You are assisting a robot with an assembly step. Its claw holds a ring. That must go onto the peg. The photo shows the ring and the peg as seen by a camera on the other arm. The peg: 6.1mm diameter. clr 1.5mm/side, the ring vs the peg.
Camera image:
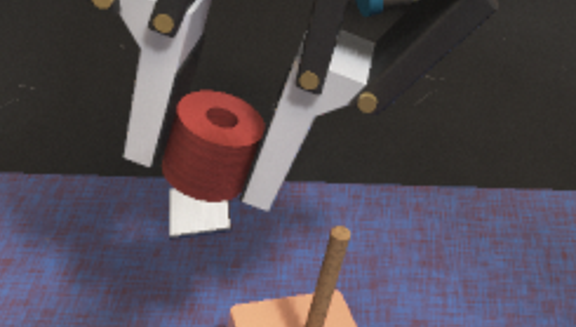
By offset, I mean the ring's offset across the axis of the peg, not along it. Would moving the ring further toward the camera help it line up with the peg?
Yes
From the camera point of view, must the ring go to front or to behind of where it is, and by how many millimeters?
To front, 2 mm
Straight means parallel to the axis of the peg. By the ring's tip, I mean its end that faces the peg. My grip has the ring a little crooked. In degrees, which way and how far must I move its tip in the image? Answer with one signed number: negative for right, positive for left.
-8°
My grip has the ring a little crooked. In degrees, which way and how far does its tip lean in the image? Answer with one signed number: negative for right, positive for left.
8°
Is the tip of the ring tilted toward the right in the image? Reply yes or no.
no
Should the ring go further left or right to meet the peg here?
right
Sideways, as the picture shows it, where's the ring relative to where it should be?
Too far left
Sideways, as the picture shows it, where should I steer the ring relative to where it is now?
Further right
